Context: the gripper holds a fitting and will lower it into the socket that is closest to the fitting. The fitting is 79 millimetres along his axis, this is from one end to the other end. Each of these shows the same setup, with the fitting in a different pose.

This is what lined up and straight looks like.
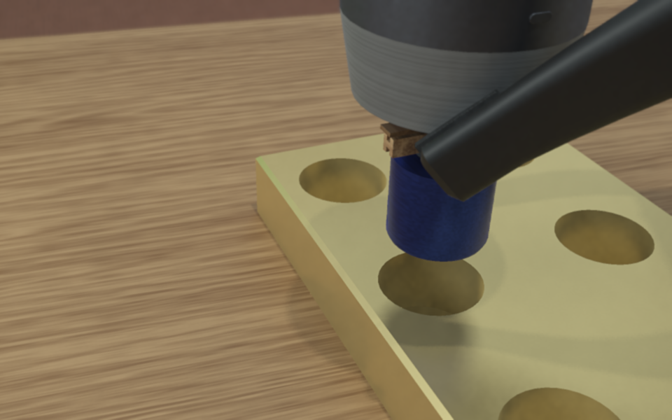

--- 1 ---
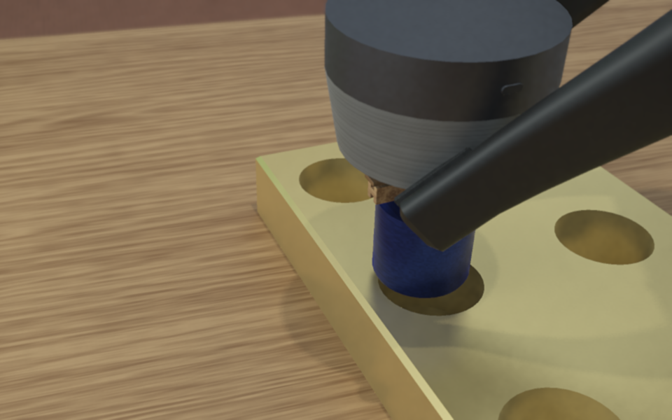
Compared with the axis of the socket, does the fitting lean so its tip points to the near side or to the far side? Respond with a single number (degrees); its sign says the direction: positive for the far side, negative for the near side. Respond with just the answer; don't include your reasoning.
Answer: 2
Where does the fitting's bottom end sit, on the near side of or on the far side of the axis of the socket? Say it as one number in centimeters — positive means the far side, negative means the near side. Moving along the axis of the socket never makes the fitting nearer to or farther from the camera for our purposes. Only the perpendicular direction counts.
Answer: 0.3
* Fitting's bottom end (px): (420, 267)
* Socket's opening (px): (430, 281)
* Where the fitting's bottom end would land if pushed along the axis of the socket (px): (419, 273)
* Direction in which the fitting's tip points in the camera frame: [-0.02, 0.82, 0.57]

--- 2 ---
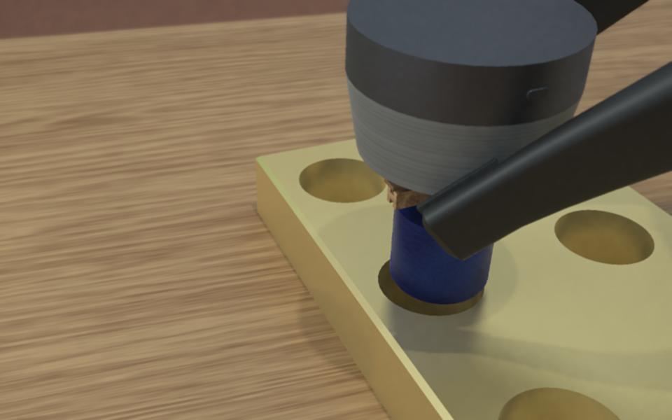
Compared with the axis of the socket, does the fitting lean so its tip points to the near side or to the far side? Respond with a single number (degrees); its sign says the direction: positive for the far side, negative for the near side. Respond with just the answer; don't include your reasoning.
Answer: 2
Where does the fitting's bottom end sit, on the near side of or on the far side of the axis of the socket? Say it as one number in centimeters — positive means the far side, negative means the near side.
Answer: 0.1
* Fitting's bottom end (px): (438, 273)
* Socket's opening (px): (430, 281)
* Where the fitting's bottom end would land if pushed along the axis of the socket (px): (437, 279)
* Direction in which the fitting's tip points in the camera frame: [-0.02, 0.82, 0.57]

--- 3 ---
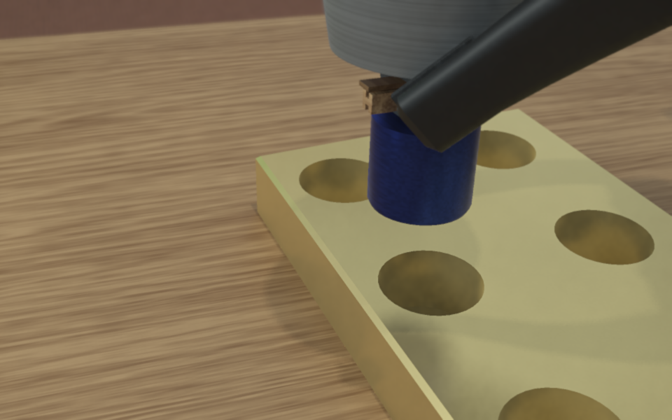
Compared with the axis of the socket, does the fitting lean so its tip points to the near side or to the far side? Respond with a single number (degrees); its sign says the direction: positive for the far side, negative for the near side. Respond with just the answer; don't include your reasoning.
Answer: -4
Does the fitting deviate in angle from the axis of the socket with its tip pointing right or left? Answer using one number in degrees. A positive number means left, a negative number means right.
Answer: -1
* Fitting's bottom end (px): (418, 201)
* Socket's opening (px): (430, 281)
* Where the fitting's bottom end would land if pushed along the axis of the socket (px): (411, 280)
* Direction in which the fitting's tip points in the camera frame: [-0.03, 0.88, 0.48]

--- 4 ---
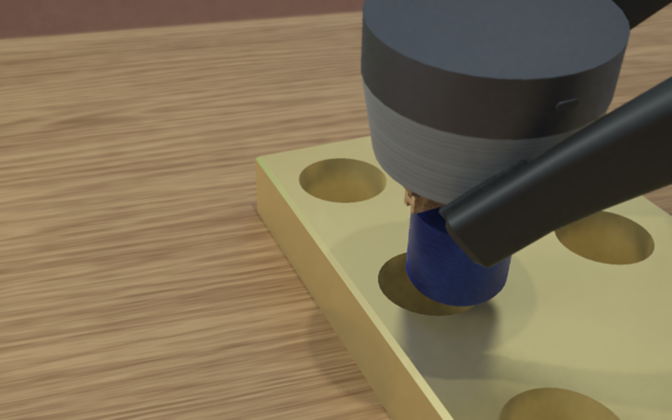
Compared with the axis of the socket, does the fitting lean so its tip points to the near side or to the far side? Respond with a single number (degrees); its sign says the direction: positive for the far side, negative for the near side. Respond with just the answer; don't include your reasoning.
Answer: 6
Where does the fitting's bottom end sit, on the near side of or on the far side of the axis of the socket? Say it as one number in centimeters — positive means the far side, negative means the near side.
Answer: -0.3
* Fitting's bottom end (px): (455, 272)
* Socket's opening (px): (430, 281)
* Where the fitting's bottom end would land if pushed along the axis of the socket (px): (453, 290)
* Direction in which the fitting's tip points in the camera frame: [-0.01, 0.78, 0.63]

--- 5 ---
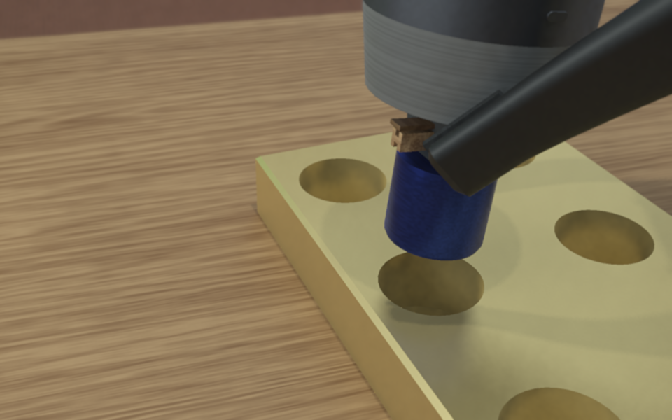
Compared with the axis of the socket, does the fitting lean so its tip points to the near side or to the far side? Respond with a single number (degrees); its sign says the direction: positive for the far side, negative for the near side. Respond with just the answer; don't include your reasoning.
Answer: -6
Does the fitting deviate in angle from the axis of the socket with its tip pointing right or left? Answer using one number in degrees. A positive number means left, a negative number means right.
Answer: 4
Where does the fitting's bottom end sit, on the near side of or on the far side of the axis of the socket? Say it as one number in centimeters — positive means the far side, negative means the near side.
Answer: 0.4
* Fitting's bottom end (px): (432, 235)
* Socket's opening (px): (430, 281)
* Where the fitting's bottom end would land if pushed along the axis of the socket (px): (428, 273)
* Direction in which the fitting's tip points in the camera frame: [-0.12, 0.88, 0.46]
